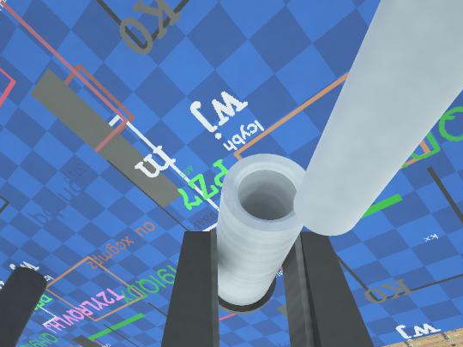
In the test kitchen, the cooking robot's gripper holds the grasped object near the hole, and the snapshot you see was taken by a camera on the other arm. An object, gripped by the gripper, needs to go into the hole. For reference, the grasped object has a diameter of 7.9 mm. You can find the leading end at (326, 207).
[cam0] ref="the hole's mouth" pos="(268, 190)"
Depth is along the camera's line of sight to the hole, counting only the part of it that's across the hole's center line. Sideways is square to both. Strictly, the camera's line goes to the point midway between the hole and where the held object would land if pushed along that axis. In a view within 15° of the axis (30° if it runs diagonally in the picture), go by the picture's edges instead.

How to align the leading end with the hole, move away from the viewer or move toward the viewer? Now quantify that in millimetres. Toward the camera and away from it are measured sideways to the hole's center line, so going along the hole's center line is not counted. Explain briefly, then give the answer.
Leading end at (326, 207), hole at (268, 190)
Gap along the axis ≈ 9.0 mm
Pushed straight in, it lands at (306, 239)
Its miss has a component of 31.2 px toward the viewer
Scale that way ≈ 5.75 px/mm
Offset = 31.2 / 5.75 = 5.4 mm
=> Away, 5.4 mm
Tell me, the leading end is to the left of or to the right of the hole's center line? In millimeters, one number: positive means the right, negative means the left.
7.9
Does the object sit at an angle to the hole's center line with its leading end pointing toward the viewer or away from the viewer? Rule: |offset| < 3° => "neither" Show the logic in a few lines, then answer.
Leading end at (326, 207)
20 mm back along its center line: (408, 69)
If it were straight, that would be at (410, 70)
The difference has a component of 0.4 px away from the viewer
At about 9.05 px/mm, that's 0.4 / 9.05 = 0.0 mm
Its tail end leans asin(0.0 / 20) = 0° that way
=> neither
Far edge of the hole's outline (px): (279, 168)
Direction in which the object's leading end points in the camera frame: [0.03, 0.42, 0.91]
